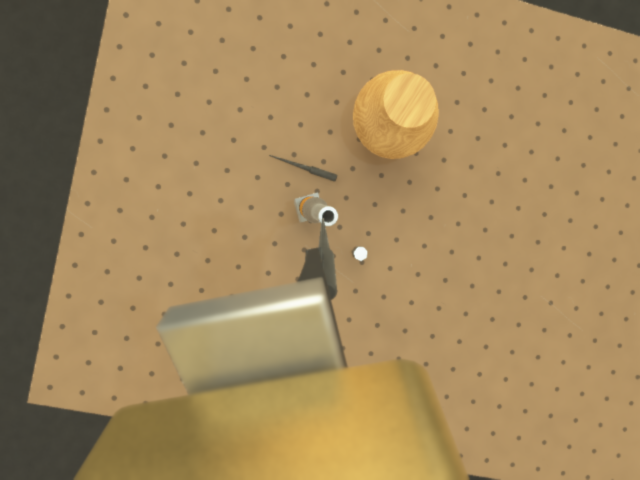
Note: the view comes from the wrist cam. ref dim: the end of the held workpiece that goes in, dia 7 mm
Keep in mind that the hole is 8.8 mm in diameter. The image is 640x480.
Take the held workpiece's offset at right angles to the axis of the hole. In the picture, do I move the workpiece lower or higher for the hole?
Move it higher in the picture.
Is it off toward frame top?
No
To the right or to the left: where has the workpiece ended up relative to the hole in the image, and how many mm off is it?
To the left, 4.9 mm
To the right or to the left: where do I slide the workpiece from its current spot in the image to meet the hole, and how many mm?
To the right, 4.9 mm
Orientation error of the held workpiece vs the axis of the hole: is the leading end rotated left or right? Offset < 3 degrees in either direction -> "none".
Right
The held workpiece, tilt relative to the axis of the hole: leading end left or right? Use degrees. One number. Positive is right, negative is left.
6
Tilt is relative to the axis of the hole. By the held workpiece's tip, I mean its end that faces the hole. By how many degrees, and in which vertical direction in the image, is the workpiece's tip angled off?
16° up
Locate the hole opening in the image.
(328, 216)
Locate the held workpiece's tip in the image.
(322, 218)
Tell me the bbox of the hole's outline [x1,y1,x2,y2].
[321, 209, 334, 222]
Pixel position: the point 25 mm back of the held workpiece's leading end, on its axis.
(323, 233)
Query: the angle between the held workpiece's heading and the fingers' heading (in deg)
0
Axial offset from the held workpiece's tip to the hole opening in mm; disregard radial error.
Hard to tell from nearly end-on: probably 0 to 24 mm. A side view would settle it.
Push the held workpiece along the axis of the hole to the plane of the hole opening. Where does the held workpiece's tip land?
(321, 217)
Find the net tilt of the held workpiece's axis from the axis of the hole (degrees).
17
